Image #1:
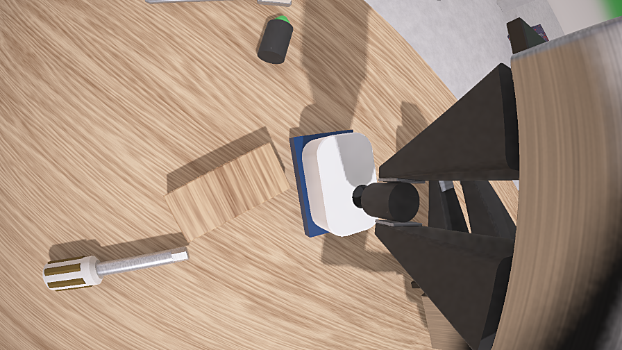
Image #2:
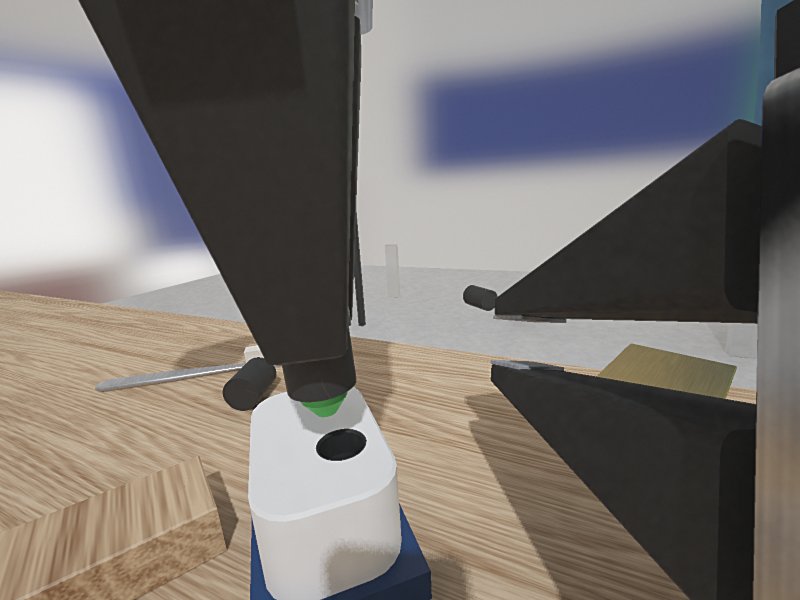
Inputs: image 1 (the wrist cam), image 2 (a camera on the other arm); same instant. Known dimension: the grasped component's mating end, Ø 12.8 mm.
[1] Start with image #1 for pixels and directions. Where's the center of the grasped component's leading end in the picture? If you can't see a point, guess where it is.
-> [368, 199]
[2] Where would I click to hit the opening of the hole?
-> [362, 196]
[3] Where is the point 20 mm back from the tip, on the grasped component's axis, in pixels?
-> [388, 200]
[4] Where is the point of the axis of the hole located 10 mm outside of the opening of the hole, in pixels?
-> [371, 198]
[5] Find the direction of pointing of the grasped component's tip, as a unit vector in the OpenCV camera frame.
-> [-0.32, 0.03, 0.95]
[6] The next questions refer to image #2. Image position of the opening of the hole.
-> [341, 443]
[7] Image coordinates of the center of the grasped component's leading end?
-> [327, 411]
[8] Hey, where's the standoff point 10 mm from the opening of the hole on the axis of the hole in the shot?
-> [338, 413]
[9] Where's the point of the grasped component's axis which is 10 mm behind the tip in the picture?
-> [321, 378]
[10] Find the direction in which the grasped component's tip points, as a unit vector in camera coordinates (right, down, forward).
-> [0.11, 0.97, 0.24]
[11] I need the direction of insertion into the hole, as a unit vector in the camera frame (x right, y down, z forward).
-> [0.05, 0.96, 0.28]
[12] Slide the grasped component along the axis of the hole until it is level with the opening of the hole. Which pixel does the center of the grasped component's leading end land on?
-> [331, 445]
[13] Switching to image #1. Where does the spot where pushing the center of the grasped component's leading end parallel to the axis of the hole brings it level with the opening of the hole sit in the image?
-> [358, 197]
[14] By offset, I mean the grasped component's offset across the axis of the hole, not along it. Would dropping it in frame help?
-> No
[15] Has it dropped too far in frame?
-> Yes
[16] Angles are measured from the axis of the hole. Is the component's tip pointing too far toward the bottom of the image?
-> Yes
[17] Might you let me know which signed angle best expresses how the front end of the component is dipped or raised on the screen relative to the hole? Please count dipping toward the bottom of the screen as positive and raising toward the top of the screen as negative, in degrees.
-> +3°
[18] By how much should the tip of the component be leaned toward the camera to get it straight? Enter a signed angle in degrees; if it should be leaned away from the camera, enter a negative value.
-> 3°
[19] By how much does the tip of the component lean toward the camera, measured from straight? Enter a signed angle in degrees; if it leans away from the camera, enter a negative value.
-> -3°
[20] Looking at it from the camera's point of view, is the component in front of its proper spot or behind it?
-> front
